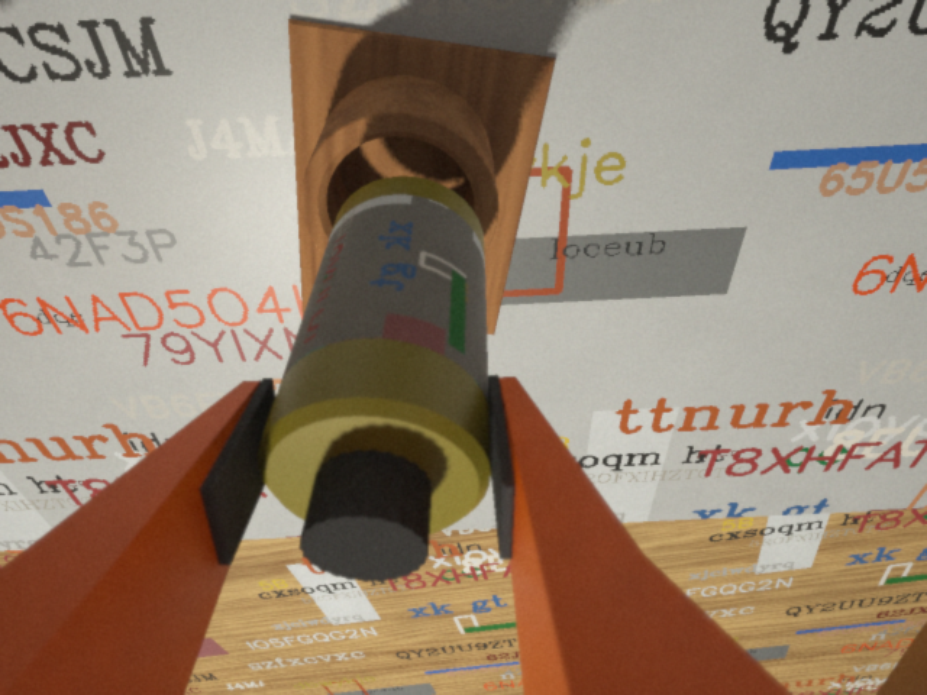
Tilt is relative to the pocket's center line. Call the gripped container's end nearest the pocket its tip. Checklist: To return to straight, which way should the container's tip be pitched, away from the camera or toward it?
The tip should be pitched 2° away from the camera.

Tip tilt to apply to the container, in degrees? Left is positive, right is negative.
+2°

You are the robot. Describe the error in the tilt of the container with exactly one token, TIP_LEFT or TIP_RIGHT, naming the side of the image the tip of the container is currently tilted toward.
TIP_RIGHT

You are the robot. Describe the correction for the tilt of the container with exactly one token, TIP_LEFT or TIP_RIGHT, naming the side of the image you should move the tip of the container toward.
TIP_LEFT

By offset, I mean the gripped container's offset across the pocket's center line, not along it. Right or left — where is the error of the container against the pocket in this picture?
Right

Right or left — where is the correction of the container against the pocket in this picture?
Left

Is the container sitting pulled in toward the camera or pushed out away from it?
Pushed out away from the camera, 3.6 mm.
